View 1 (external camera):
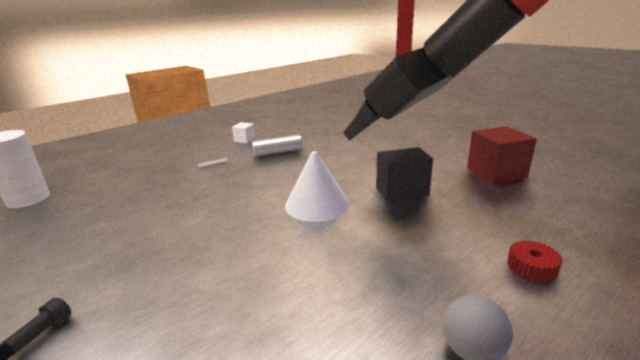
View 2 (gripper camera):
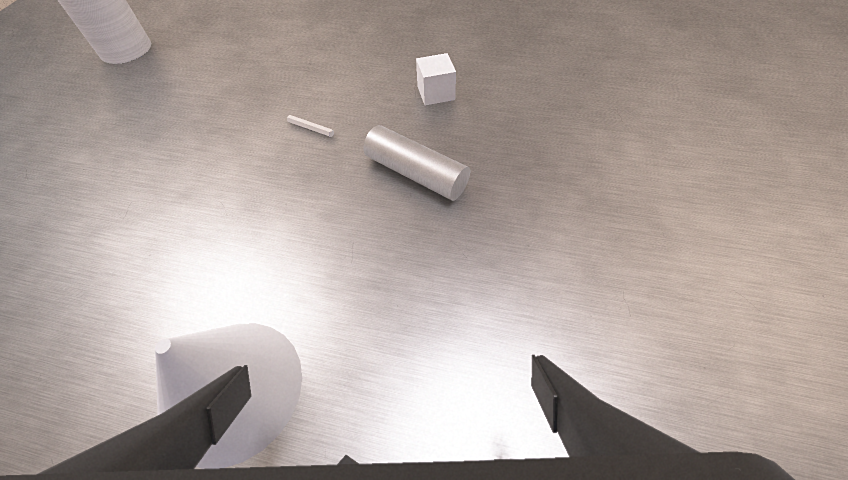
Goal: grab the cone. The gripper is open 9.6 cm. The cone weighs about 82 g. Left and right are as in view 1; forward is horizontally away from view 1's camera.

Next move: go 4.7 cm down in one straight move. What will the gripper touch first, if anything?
Nothing
